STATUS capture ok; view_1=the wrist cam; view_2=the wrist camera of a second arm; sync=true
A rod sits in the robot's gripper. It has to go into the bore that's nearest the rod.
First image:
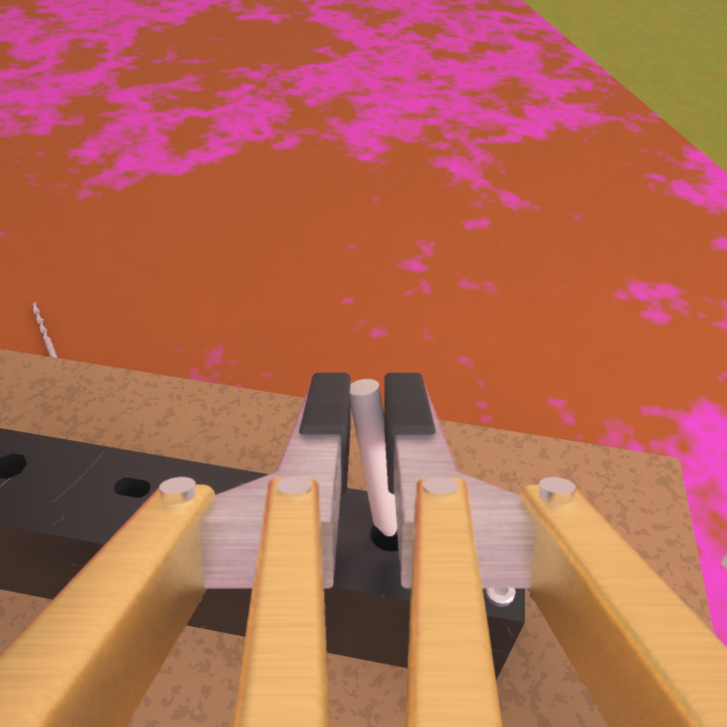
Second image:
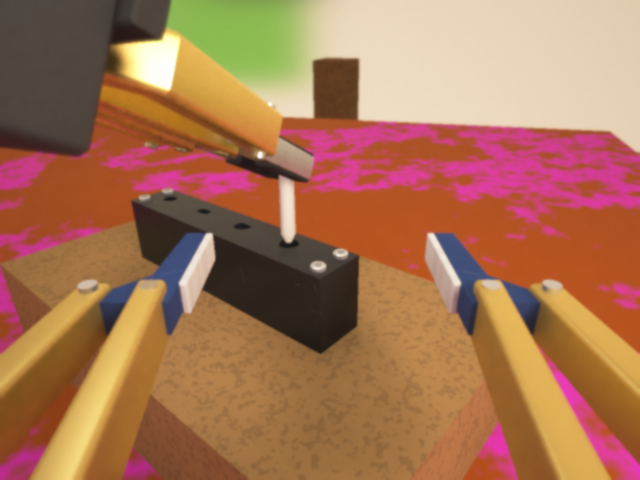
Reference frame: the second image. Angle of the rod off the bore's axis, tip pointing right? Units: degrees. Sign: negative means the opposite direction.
-0.5

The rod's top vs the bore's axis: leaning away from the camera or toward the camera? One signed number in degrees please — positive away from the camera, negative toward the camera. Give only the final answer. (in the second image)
20.7

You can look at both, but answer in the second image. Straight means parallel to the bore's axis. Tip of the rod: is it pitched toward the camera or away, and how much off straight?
Toward, 20.7°
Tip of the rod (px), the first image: x=389, y=532
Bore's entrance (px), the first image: x=389, y=533
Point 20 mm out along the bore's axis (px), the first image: x=396, y=481
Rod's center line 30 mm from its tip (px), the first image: x=369, y=421
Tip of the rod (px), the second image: x=288, y=242
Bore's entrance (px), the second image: x=288, y=243
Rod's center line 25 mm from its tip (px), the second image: x=286, y=184
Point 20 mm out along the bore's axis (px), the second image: x=286, y=200
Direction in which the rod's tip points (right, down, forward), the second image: [0.03, 1.00, 0.07]
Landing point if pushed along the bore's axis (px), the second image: x=288, y=243
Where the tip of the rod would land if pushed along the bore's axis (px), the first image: x=389, y=533
